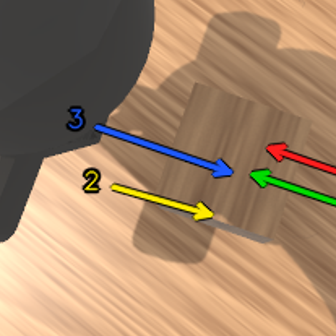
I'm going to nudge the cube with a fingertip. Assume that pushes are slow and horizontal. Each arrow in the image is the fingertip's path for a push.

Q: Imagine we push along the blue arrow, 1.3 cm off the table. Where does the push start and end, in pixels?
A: From (97, 127) to (229, 172)

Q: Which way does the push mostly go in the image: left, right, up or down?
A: right

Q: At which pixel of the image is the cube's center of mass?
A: (231, 168)

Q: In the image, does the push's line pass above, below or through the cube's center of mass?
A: Through it

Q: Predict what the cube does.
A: It slides along with almost no turn.
